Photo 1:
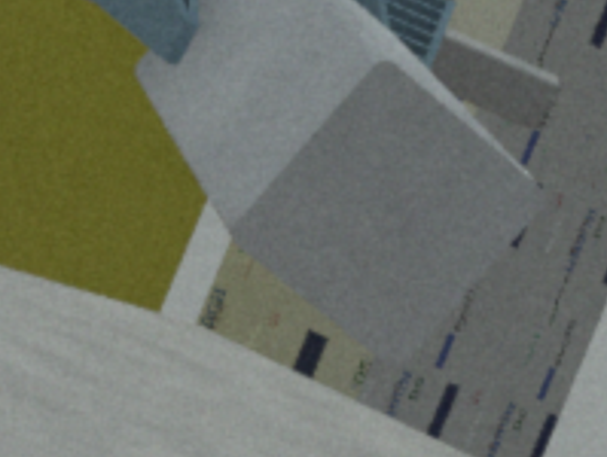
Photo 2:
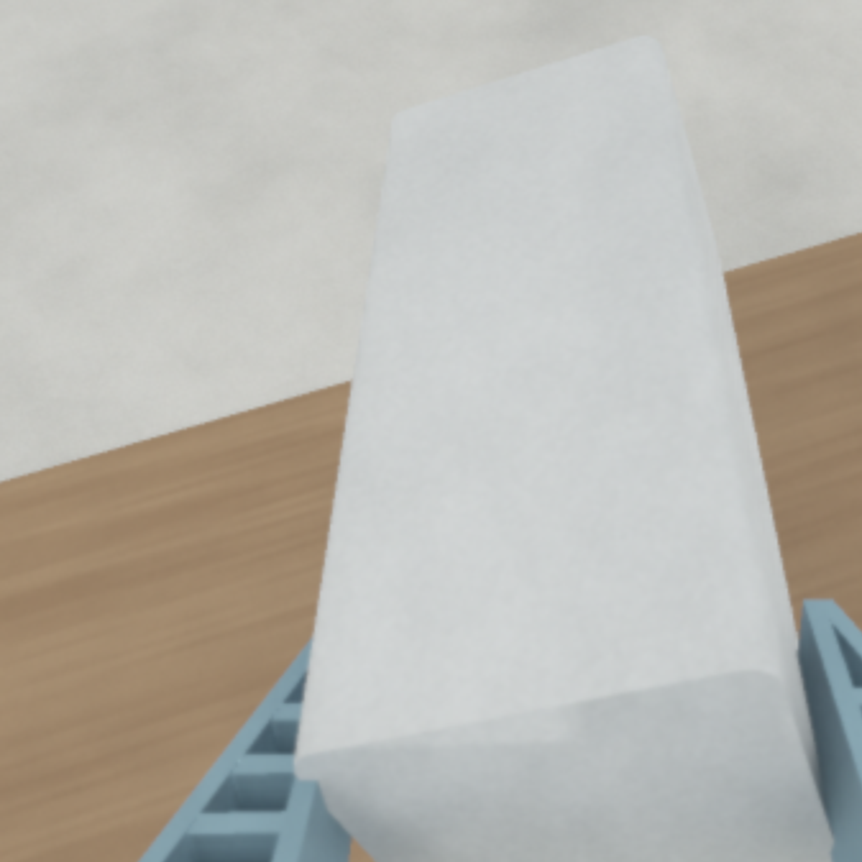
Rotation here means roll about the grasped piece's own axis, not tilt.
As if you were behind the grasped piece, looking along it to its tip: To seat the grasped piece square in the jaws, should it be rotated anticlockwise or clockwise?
clockwise

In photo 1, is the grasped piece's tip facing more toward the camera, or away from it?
toward

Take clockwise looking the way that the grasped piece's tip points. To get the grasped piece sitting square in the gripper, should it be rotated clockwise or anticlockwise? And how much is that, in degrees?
clockwise, 16 degrees

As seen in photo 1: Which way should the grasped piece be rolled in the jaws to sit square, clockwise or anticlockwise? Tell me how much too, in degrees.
anticlockwise, 16 degrees

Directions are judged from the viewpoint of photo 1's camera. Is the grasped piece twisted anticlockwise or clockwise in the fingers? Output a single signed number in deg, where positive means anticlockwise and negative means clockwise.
-16
